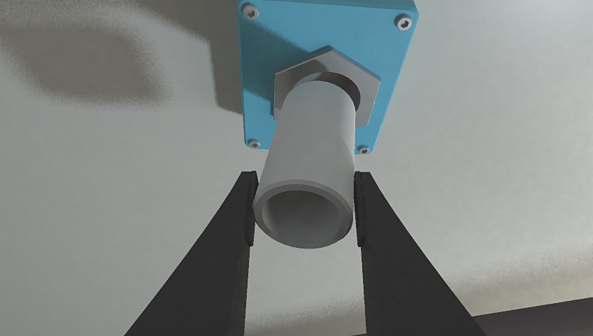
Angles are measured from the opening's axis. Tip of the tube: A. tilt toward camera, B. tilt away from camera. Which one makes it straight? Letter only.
A

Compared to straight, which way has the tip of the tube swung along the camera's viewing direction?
Away from the camera

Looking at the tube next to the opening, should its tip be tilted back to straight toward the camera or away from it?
Its tip should be tilted back toward the camera.

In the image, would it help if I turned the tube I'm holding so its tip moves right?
No

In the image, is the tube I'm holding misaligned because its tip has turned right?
Yes

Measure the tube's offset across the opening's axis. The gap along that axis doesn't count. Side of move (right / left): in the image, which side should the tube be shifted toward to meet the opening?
Right

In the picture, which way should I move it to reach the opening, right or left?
right

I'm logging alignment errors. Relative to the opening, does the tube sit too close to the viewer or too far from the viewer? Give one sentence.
It sits too close to the viewer.

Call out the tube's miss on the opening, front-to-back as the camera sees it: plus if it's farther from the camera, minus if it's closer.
-4 mm
